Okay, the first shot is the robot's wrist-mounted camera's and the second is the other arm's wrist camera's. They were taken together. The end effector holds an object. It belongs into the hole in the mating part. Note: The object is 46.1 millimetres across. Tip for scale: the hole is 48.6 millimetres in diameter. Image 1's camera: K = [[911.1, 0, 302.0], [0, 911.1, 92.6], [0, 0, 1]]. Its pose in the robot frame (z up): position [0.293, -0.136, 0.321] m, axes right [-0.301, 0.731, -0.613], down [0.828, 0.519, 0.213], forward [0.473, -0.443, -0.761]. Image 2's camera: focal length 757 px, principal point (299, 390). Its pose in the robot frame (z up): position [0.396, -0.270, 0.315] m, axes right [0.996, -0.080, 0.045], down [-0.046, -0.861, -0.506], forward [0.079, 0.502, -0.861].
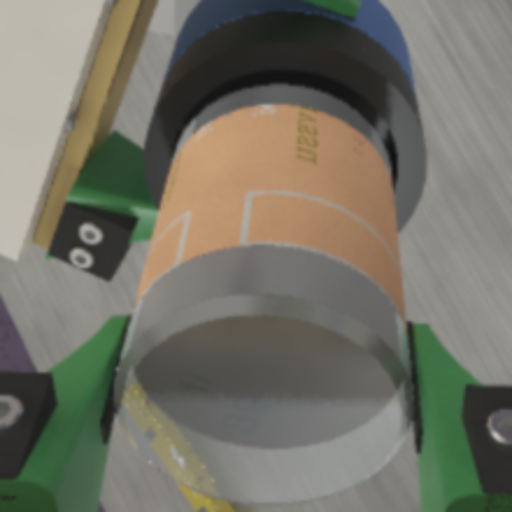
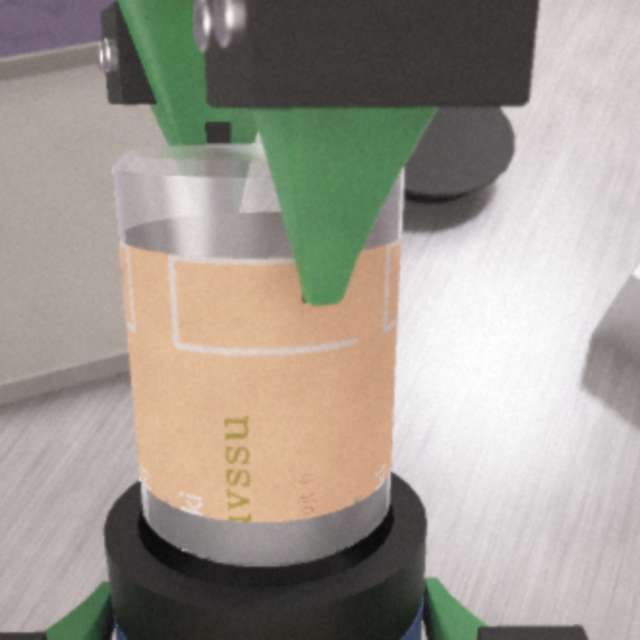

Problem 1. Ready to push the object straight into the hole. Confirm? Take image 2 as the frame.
Yes. It's lined up and straight, so push it straight in.
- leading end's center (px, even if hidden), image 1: (282, 174)
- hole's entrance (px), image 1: (285, 169)
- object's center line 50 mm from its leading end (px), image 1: (268, 349)
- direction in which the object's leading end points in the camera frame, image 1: [0.03, -0.50, 0.87]
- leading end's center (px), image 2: (267, 503)
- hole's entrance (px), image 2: (266, 511)
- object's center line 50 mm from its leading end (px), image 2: (261, 238)
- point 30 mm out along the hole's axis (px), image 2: (261, 362)
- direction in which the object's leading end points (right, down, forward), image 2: [0.00, 0.93, 0.36]
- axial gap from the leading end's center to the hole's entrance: 2.1 mm
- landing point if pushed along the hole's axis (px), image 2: (267, 512)
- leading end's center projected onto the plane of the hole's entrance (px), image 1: (282, 169)
